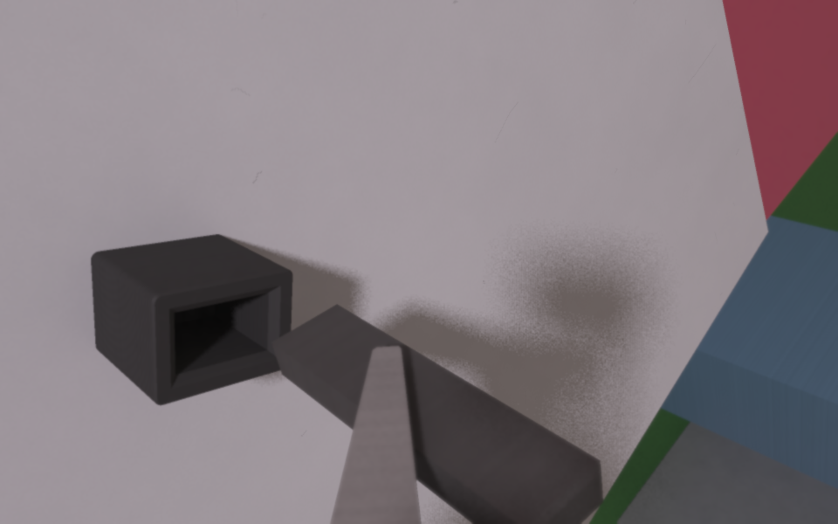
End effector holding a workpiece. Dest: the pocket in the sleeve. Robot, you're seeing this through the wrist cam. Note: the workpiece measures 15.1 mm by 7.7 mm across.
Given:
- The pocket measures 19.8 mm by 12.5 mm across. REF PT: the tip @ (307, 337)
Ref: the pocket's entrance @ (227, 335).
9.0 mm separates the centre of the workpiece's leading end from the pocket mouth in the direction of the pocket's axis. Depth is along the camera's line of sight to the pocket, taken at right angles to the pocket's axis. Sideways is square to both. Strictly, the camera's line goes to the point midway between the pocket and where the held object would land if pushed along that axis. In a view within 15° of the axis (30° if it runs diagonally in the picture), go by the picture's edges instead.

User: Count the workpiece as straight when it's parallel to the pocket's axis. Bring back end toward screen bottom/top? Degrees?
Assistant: Toward screen top, 2°
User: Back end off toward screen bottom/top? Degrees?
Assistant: Toward screen bottom, 2°
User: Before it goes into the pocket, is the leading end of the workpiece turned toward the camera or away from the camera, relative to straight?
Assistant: away
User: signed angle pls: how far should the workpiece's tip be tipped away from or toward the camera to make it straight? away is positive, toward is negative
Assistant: -2°
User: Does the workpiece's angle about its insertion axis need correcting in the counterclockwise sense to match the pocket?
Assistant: No.
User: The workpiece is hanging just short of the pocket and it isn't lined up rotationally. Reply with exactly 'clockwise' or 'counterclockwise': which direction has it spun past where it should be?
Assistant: counterclockwise
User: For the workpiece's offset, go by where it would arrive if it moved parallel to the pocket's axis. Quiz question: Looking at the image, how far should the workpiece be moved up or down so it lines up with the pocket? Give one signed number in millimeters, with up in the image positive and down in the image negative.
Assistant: -7.8 mm
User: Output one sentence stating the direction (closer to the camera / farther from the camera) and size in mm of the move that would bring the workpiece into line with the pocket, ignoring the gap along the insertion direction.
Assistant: Move it 9.1 mm closer to the camera.
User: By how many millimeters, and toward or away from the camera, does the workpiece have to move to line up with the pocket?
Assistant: 9.1 mm toward the camera.
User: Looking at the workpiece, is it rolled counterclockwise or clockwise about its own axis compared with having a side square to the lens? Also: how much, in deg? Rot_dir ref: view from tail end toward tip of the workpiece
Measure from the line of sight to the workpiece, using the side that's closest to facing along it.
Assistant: 31 deg clockwise
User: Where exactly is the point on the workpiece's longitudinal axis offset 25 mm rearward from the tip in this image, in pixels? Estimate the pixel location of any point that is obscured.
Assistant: (386, 391)
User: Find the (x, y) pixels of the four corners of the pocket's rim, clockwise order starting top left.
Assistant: (178, 315), (273, 295), (271, 353), (179, 378)
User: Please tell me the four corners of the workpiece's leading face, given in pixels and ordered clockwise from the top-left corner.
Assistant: (274, 342), (331, 308), (338, 332), (282, 366)
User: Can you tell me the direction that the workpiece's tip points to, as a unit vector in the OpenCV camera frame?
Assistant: [-0.64, -0.30, 0.70]
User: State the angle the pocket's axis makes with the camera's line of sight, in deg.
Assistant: 37
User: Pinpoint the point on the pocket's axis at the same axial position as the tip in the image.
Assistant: (253, 352)
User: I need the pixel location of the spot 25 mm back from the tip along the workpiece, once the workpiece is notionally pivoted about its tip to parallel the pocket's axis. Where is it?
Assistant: (392, 388)
